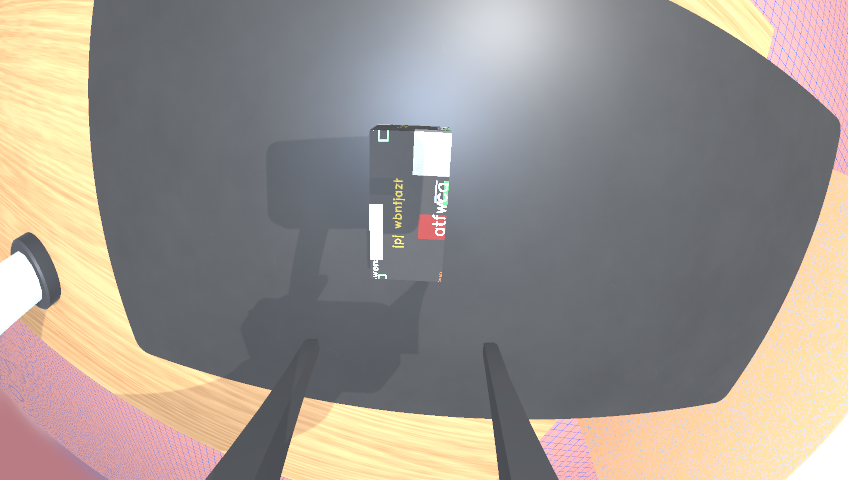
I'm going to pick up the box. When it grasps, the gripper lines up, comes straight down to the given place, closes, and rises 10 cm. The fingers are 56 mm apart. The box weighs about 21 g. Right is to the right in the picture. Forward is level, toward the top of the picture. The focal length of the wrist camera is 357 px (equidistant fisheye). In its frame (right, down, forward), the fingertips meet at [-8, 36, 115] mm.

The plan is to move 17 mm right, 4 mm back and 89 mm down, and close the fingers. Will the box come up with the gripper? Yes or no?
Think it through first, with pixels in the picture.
Open fingertips: [393, 245] and [493, 246]
Their height above the table: 15 mm
Way in: a finger hits the box at [391, 259].
Answer: No

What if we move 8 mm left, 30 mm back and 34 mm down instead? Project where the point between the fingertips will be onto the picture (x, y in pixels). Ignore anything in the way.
[390, 346]

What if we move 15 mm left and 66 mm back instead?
[372, 450]

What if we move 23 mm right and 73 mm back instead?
[456, 459]

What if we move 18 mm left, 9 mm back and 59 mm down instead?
[373, 281]

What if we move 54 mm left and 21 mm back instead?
[267, 377]

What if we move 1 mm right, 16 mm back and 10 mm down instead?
[405, 360]

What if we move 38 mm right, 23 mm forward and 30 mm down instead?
[504, 248]
